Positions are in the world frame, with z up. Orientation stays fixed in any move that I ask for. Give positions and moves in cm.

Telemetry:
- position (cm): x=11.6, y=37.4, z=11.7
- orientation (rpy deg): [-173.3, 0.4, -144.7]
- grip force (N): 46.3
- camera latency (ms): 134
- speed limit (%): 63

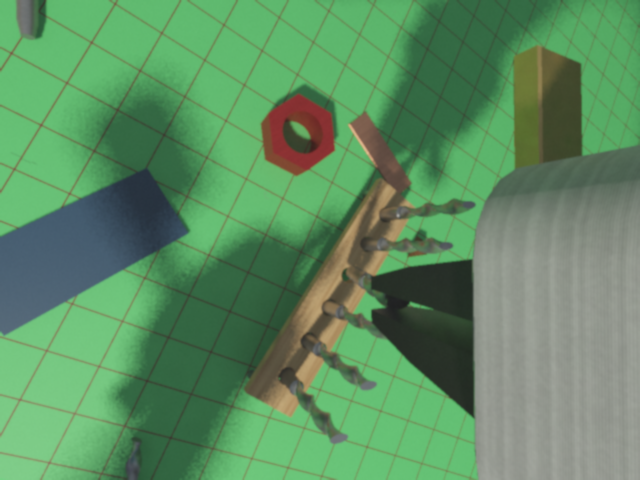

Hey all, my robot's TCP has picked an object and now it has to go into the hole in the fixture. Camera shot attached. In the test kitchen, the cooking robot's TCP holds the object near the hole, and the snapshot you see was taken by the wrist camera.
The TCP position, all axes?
x=11.6, y=37.4, z=11.7

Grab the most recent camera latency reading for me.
134 ms

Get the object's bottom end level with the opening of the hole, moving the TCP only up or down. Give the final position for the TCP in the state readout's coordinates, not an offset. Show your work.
Now at x=11.6, y=37.4, z=11.7
Move by x=0.0, y=0.0, z=-0.9
x: 11.6 + 0.0 = 11.6
y: 37.4 + 0.0 = 37.4
z: 11.7 - 0.9 = 10.8
So: x=11.6, y=37.4, z=10.8
